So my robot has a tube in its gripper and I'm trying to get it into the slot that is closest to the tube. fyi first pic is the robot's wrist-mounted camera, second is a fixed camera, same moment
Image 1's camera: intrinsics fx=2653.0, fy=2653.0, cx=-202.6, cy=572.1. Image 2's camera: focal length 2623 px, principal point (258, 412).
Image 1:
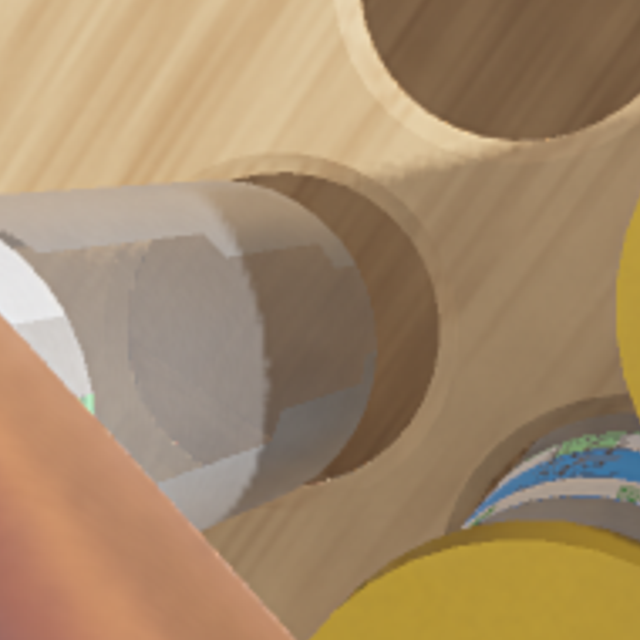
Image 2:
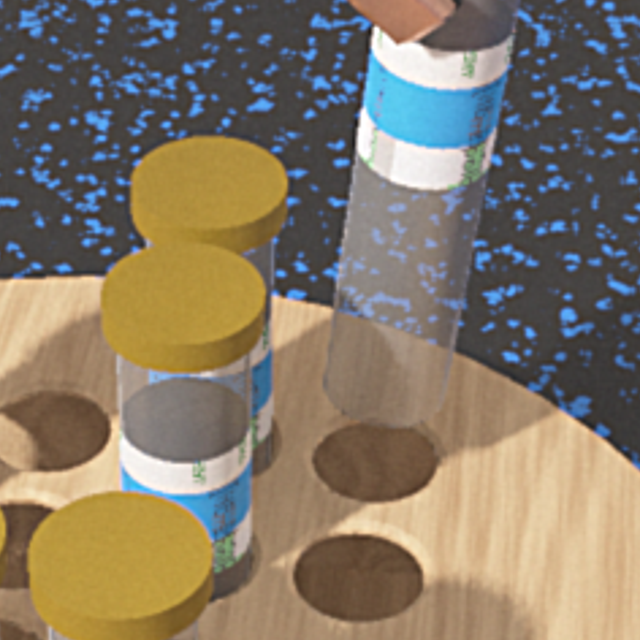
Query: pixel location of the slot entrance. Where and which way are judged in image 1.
(275, 333)

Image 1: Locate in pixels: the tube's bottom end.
(218, 345)

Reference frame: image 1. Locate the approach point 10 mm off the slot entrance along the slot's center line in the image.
(248, 347)

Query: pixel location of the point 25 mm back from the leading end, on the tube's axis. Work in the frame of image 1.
(97, 374)

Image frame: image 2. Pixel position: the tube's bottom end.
(383, 391)

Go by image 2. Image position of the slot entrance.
(375, 455)

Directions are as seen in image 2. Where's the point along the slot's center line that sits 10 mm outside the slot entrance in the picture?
(377, 417)

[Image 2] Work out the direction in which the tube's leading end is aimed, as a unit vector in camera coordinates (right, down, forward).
[-0.10, 0.76, 0.65]

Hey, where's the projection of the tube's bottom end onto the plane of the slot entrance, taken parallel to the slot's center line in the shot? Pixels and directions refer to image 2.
(380, 457)

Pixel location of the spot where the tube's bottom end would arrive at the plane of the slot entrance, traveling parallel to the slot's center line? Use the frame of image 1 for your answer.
(269, 321)

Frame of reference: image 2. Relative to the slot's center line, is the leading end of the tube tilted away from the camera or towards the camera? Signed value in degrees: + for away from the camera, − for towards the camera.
-1

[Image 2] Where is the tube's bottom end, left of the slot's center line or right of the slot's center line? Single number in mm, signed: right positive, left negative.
1.0

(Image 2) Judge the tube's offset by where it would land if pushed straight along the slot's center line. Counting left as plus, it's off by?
-1.0 mm

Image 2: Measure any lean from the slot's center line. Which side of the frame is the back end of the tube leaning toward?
Right

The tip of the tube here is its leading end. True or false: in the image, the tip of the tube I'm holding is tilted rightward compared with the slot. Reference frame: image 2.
False

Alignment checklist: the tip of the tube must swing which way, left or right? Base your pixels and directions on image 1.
left

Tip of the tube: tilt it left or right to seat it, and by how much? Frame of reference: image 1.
Left by 5°

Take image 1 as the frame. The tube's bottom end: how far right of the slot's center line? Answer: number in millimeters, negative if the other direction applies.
-0.6
